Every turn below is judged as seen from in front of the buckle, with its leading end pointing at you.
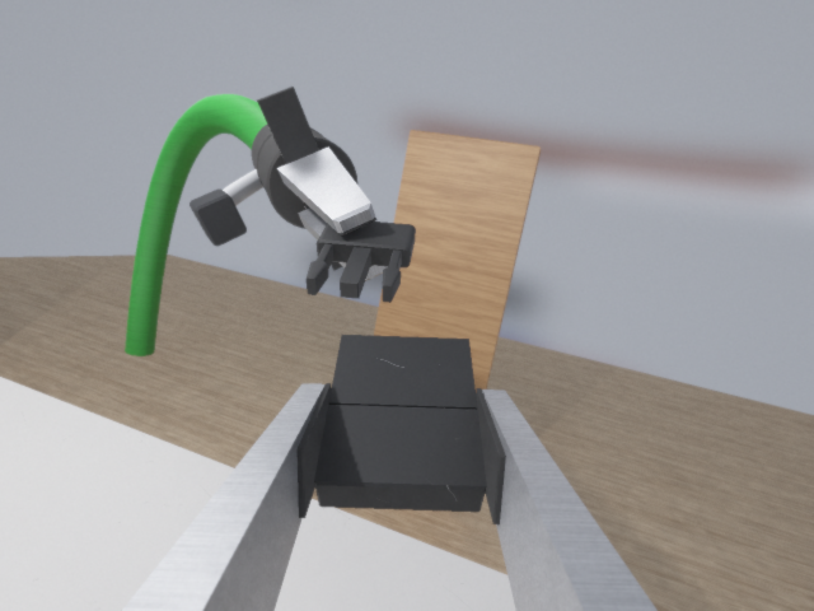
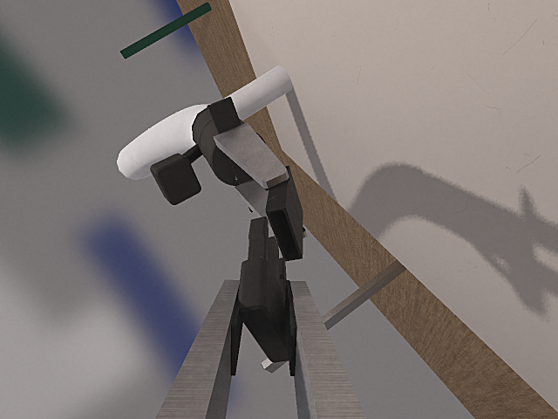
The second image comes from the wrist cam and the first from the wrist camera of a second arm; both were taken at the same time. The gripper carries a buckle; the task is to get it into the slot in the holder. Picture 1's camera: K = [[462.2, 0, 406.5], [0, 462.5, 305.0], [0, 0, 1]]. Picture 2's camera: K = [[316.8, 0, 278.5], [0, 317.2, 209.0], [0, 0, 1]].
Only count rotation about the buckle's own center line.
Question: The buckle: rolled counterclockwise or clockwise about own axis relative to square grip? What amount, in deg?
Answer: clockwise, 19°
